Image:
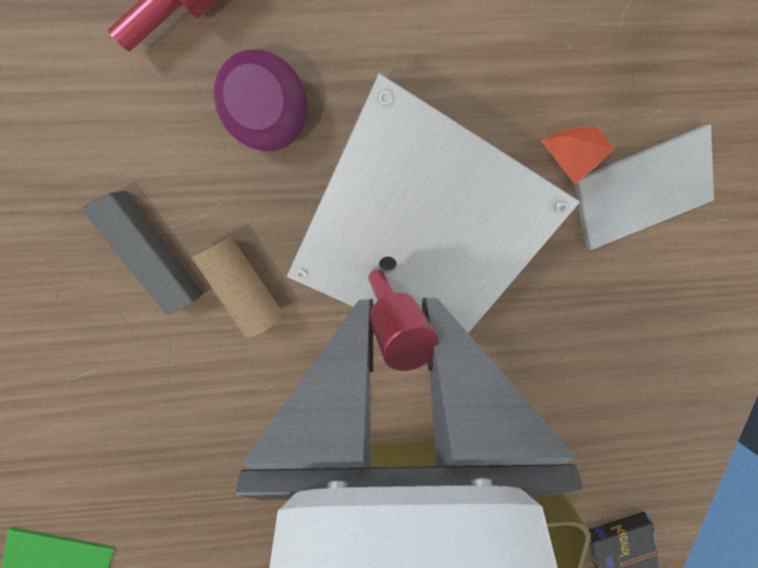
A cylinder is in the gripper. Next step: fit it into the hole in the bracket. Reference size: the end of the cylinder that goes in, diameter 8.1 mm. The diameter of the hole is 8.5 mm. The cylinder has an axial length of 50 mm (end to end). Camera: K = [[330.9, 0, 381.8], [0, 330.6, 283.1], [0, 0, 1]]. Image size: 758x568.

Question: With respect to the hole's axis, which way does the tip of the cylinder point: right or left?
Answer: Left
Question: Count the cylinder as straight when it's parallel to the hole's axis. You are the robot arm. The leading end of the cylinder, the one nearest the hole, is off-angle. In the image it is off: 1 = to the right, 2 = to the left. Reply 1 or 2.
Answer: 2
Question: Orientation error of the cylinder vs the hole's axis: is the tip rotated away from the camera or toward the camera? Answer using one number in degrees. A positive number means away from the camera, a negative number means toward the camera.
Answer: -1
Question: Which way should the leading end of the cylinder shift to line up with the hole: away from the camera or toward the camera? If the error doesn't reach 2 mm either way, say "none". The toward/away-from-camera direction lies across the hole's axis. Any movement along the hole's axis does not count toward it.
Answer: Toward
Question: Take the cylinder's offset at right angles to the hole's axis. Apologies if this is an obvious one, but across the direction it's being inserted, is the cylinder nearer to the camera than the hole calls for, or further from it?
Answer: further
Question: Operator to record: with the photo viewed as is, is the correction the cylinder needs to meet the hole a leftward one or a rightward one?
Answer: Rightward
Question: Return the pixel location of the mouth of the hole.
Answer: [387, 264]
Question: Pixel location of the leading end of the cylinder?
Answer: [376, 277]
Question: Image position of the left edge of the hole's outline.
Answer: [378, 264]
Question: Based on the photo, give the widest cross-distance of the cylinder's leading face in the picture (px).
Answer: 18 px
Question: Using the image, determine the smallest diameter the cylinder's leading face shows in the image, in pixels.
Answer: 15 px
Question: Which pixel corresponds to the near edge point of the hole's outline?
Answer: [388, 256]
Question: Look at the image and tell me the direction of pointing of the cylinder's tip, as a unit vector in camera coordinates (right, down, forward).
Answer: [-0.25, -0.50, 0.83]
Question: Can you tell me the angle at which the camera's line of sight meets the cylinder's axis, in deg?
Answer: 33 degrees
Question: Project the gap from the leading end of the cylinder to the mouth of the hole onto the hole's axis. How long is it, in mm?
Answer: 2.3 mm
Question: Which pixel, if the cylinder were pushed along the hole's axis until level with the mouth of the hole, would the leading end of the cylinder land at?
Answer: [376, 274]
